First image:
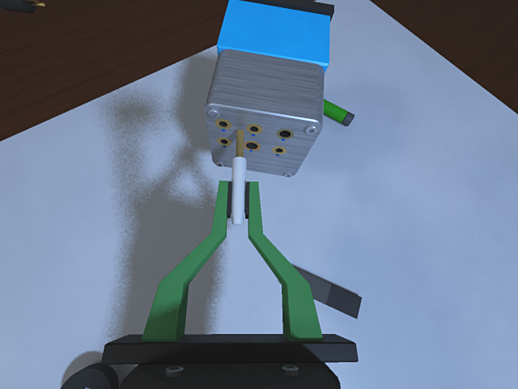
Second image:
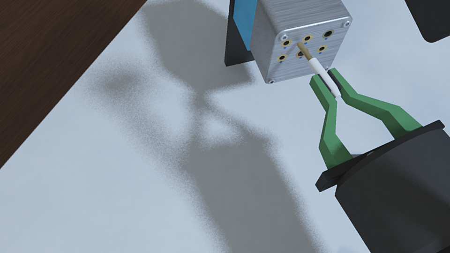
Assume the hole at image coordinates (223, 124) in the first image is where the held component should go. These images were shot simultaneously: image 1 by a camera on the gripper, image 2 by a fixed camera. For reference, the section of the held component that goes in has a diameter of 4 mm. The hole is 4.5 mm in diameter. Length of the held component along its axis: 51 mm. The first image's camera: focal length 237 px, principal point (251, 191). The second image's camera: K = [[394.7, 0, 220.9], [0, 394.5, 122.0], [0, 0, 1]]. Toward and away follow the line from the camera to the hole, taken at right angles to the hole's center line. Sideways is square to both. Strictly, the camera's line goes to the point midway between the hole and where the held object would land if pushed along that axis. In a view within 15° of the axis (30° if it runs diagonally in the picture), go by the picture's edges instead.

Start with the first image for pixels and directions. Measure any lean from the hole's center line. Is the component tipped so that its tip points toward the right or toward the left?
Its tip points toward the left.
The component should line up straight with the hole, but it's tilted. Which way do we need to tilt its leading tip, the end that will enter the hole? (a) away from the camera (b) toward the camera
b
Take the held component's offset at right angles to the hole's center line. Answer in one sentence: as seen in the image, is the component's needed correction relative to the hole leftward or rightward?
Its needed correction is leftward.
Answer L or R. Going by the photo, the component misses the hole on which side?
R
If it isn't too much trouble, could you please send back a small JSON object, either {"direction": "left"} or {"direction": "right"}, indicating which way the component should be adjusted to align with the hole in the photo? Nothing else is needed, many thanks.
{"direction": "left"}
